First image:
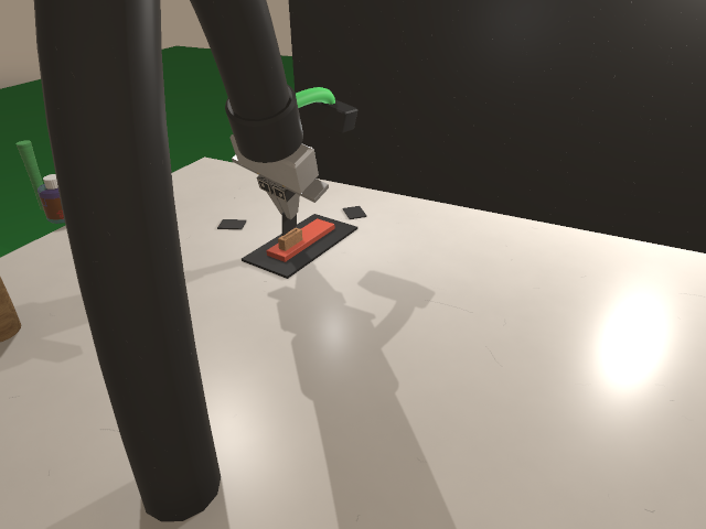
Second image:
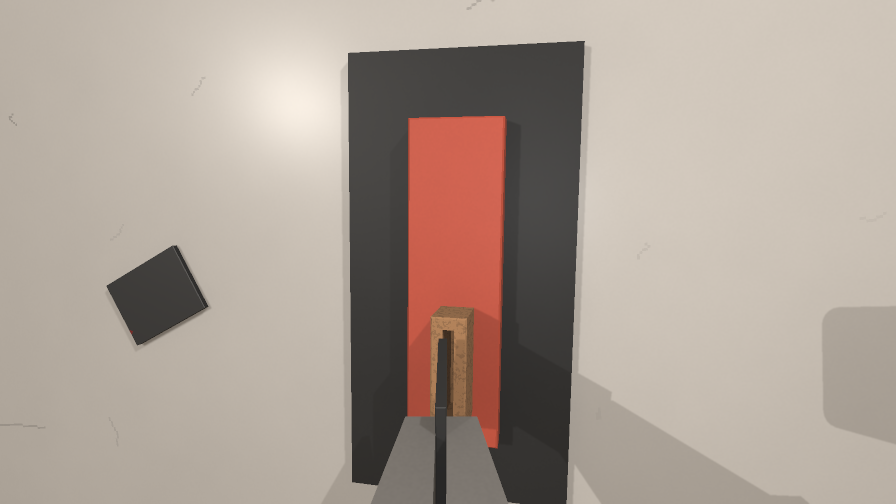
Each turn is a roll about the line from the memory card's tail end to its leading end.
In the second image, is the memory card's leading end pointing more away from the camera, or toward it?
Away
